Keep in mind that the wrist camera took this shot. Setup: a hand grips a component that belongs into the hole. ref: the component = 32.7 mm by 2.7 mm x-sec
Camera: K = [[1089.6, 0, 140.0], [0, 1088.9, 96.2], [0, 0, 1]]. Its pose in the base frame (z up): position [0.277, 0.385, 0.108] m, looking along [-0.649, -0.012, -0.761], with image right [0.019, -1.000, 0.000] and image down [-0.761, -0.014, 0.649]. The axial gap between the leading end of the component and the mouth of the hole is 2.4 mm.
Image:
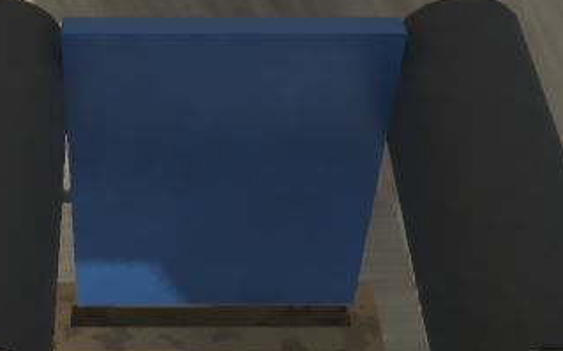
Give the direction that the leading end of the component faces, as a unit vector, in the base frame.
[-1.00, -0.02, 0.00]
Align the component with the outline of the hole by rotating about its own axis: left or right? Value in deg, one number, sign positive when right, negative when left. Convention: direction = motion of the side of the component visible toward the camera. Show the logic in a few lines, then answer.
Across its leading end, its midline runs from (77, 296) to (351, 296)
Matched to the hole, that would run from (77, 296) to (351, 296)
So it's rolled about 0°
Final answer: 0
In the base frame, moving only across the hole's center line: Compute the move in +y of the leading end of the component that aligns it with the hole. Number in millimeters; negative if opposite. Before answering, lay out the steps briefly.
Move right ≈ -0.4 mm, along [0.02, -0.99, 0.10]
Move away from the camera ≈ -1.1 mm, along [0.00, -0.10, -0.99]
y: -0.4 × -0.99 + -1.1 × -0.1 = 0.5 mm
Final answer: 0.5
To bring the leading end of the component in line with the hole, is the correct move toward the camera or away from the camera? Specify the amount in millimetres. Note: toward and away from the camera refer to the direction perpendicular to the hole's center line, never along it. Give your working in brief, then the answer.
Leading end at (214, 296), hole at (210, 316)
Gap along the axis ≈ 2.4 mm
Pushed straight in, it lands at (213, 309)
Its miss has a component of 7.0 px away from the camera
Scale that way ≈ 6.61 px/mm
Offset = 7.0 / 6.61 = 1.1 mm
Final answer: Toward, 1.1 mm
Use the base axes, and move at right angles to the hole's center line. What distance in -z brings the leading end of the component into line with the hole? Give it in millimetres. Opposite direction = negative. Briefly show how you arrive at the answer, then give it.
Move right ≈ -0.4 mm, along [0.02, -0.99, 0.10]
Move away from the camera ≈ -1.1 mm, along [0.00, -0.10, -0.99]
z: -0.4 × 0.1 + -1.1 × -0.99 = 1.0 mm
Final answer: -1.0
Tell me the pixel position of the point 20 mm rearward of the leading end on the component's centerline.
(222, 177)
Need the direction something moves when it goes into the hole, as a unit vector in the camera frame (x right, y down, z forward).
[0.00, 0.76, 0.65]
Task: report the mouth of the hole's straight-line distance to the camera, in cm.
13.4 cm
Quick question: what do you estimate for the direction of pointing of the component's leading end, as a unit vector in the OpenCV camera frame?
[0.00, 0.76, 0.65]
